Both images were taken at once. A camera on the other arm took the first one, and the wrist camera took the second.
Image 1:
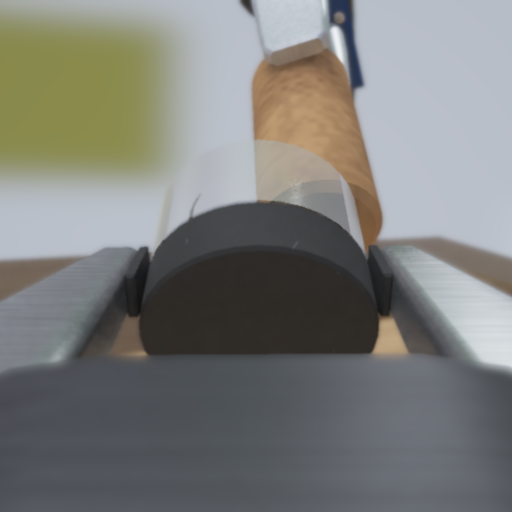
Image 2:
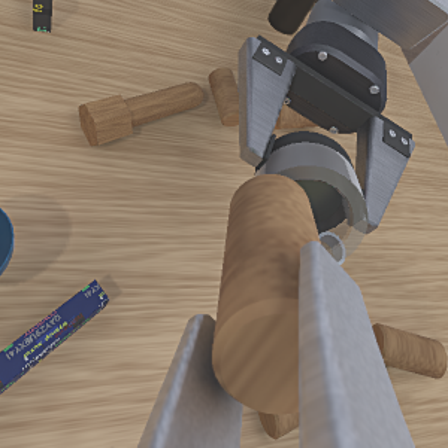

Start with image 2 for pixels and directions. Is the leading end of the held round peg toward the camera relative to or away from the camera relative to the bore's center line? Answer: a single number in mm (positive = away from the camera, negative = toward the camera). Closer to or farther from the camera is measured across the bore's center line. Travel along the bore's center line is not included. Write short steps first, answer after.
Image 2: tip at [269, 208], bore at [307, 219]
Image 1: tip at [321, 234], bore at [258, 226]
Let g be the gap along the axis, d the offset away from image 2's camera, and s the offset to the right in image 2
s ≈ -14.2 mm
In image 2 it looks -4.5 mm out along the axis: 0.56 g + 0.82 d + 0.07 s = -4.5
In image 1 it looks -1.8 mm out along the axis: 0.62 g - 0.65 d + 0.44 s = -1.8
Solving: g = 1.6 mm, d = -5.3 mm
Final answer: -5.3

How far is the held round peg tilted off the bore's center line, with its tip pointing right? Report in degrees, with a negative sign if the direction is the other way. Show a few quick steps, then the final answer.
Tip at [269, 208]
50 mm back along its center line: [277, 309]
If it were straight, that would be at [261, 320]
The difference has a component of 16.4 px right
At about 4.0 px/mm, that's 16.4 / 4.0 = 4.1 mm
Its rear end leans asin(4.1 / 50) = 5° that way, so its tip points left
Final answer: -5

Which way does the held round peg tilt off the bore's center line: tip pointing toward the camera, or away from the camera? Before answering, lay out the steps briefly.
If it were straight, the held round peg would be seen about 33° from end-on
It's seen about 29° from end-on
Its rear end leans 33 - 29 = 4° toward the camera, so its tip points away from the camera
Final answer: Away

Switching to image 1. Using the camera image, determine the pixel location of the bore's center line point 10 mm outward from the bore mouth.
[258, 201]

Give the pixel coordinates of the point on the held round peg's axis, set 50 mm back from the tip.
[303, 113]

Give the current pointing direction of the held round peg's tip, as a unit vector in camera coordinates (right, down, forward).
[0.04, 0.75, -0.66]

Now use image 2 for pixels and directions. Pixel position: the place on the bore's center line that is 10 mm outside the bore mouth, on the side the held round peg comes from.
[309, 236]

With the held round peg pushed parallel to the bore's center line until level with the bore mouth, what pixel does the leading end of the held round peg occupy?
[269, 206]

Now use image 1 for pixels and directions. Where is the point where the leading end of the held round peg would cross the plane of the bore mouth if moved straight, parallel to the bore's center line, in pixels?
[321, 238]
